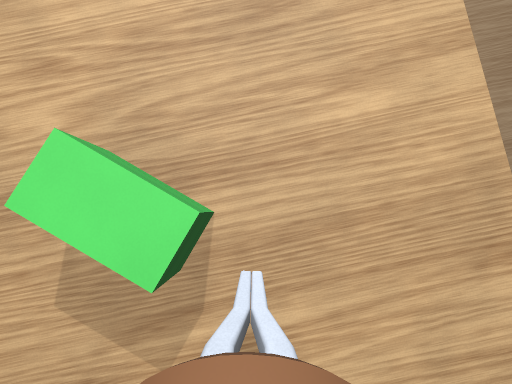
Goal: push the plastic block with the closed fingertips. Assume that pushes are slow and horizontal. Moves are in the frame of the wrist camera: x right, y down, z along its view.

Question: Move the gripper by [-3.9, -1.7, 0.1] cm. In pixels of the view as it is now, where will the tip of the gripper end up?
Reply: [167, 242]

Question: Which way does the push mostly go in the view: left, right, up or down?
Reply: left

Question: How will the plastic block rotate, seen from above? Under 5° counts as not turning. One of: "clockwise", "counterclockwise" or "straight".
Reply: clockwise

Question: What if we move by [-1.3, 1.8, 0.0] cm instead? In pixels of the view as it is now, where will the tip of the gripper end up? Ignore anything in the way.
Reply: [222, 317]

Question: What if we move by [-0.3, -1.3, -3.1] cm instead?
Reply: [240, 268]
